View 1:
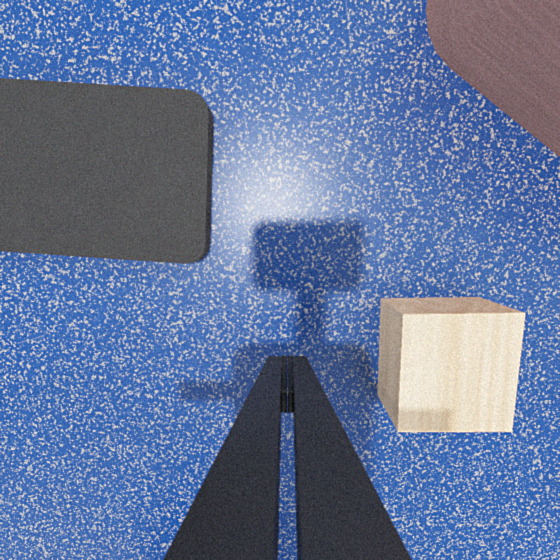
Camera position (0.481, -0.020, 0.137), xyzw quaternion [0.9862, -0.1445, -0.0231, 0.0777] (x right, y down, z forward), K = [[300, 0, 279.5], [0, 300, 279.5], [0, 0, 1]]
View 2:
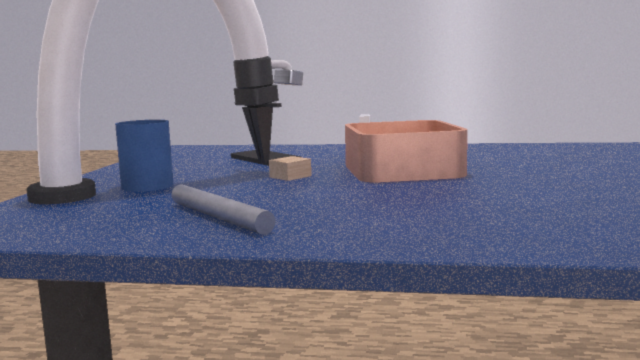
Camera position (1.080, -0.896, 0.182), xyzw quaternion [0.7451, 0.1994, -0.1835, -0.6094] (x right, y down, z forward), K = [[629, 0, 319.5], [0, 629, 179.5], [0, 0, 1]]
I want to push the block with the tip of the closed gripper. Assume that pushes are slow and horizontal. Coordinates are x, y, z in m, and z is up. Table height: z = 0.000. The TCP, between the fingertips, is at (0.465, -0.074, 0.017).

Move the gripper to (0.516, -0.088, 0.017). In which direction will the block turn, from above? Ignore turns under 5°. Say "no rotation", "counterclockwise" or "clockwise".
no rotation

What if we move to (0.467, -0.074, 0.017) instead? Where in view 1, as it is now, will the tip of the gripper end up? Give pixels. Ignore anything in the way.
(291, 363)

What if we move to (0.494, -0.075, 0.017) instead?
(355, 348)
